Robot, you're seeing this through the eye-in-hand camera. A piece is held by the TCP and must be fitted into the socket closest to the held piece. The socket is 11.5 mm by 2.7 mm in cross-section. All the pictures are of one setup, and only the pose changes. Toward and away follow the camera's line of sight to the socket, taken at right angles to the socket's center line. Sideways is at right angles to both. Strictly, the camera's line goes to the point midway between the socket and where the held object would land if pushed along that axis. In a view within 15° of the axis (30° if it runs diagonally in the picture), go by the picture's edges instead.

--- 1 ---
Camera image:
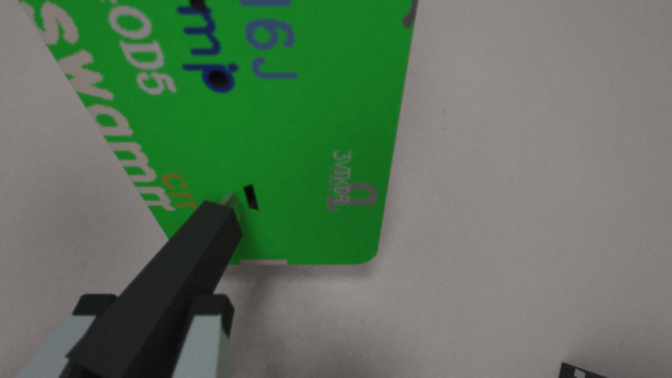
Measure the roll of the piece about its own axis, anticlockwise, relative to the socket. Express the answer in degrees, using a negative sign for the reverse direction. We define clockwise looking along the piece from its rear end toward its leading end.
0.0

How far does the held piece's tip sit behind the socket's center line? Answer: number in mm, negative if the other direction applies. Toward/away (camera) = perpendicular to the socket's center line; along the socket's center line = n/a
2.9

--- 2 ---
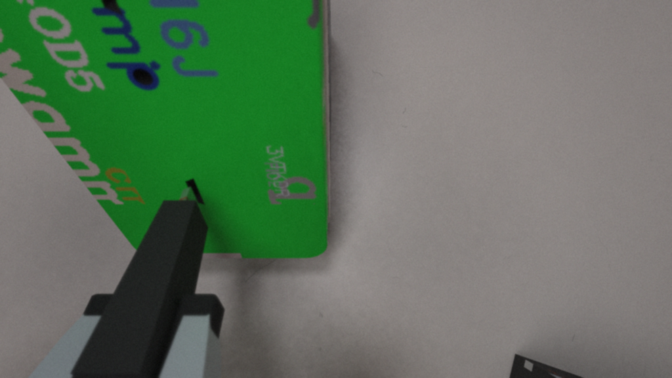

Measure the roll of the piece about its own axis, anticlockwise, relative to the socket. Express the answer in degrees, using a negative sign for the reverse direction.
0.0

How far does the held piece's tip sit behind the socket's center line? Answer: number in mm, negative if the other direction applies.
0.0
